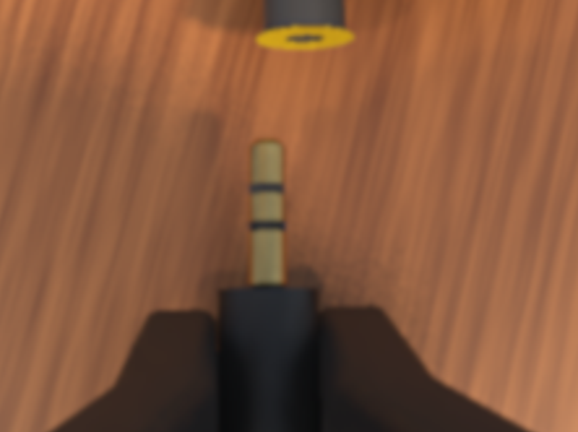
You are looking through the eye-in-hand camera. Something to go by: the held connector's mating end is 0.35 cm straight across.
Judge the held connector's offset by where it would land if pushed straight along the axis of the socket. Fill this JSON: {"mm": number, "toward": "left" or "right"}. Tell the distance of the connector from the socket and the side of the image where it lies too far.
{"mm": 4, "toward": "left"}
